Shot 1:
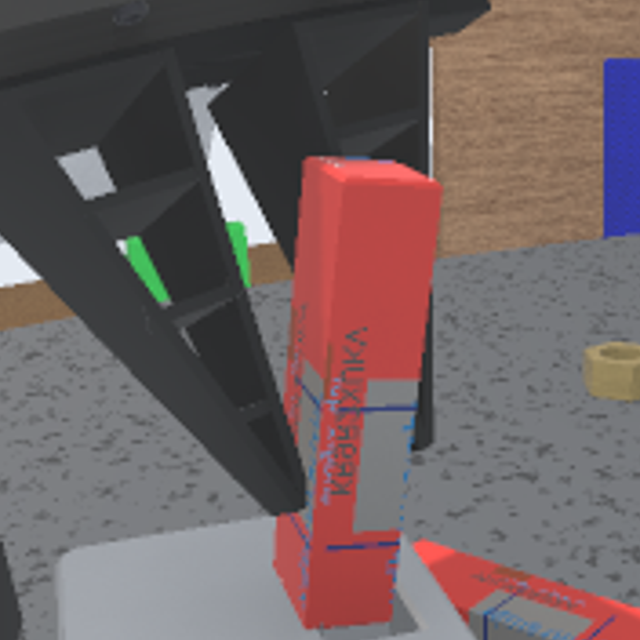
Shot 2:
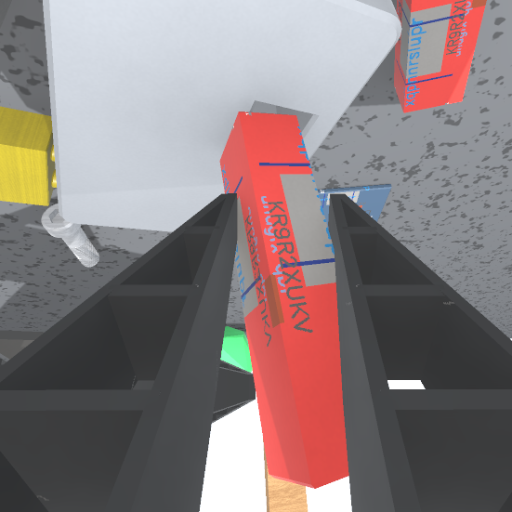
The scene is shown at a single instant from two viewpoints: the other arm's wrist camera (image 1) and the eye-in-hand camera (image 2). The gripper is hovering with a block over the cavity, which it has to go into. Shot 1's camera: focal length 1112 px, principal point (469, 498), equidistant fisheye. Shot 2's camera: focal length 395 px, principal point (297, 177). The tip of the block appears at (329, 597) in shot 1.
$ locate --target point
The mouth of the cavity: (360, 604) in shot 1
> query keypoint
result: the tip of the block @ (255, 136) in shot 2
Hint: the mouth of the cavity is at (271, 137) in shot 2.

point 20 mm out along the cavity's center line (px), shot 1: (352, 497)
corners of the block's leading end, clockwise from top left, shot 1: (278, 572), (349, 567), (384, 622), (308, 630)
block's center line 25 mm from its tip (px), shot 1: (341, 460)
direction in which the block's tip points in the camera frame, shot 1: [-0.13, 0.90, 0.41]
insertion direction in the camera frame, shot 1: [0.02, 0.91, 0.42]
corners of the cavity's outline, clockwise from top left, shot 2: (257, 104), (314, 117), (282, 164), (232, 156)
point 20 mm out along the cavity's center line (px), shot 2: (277, 202)
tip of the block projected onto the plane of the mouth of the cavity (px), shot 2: (255, 131)
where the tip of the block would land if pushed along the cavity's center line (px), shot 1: (330, 606)
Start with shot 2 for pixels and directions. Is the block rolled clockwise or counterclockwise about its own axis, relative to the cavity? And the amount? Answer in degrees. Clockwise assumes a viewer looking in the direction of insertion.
counterclockwise, 3 degrees
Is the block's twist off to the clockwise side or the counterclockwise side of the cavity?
counterclockwise
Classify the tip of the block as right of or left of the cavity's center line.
left
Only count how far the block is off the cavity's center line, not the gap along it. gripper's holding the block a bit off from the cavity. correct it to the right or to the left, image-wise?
to the right
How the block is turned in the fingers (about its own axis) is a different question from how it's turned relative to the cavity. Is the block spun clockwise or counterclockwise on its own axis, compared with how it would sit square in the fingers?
clockwise
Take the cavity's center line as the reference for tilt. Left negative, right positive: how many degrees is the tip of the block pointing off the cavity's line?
-7°
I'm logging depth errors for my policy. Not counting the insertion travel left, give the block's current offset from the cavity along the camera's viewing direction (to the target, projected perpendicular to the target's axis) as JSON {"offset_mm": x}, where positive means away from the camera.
{"offset_mm": -3.0}
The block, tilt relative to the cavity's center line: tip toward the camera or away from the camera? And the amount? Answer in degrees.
toward, 5 degrees
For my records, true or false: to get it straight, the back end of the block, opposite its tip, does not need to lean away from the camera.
True
